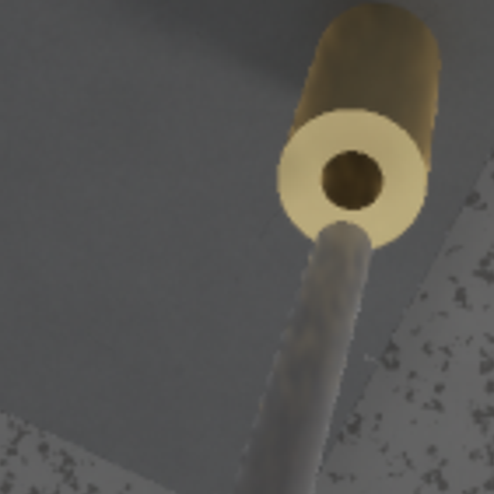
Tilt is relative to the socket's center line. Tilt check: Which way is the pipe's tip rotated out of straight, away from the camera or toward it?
The tip is rotated 2° away from the camera.

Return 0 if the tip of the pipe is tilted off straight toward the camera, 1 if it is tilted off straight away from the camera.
1

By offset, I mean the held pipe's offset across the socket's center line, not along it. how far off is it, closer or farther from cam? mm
farther, 2.7 mm
